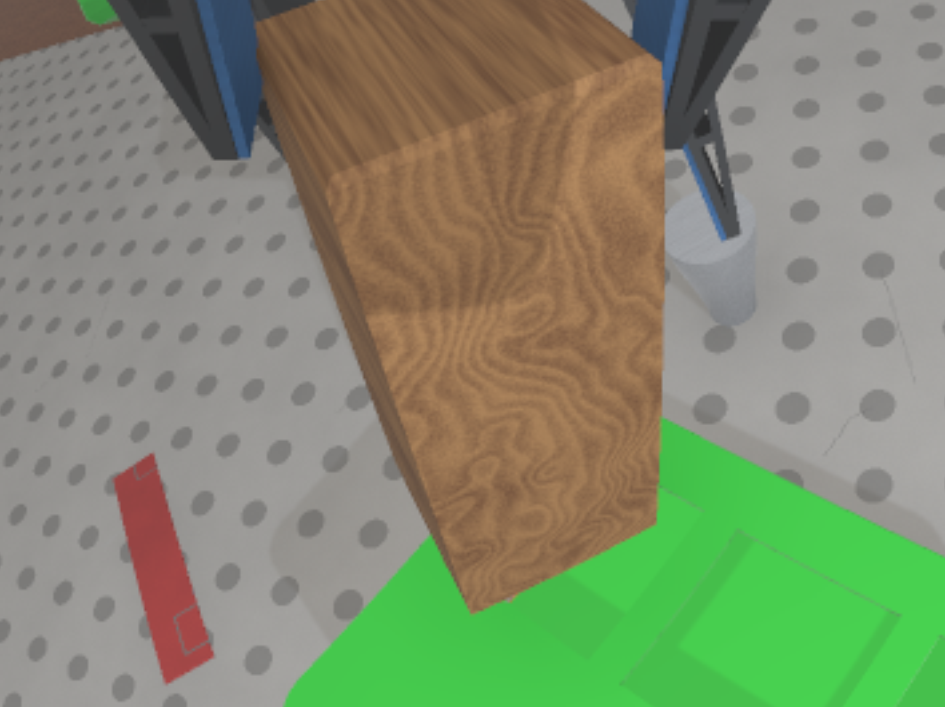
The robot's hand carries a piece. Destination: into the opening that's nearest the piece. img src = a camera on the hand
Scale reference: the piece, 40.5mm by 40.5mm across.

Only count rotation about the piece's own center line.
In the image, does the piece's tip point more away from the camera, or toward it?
away
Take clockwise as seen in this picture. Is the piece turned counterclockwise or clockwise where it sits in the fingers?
counterclockwise
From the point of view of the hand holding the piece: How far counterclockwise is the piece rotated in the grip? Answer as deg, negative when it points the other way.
22
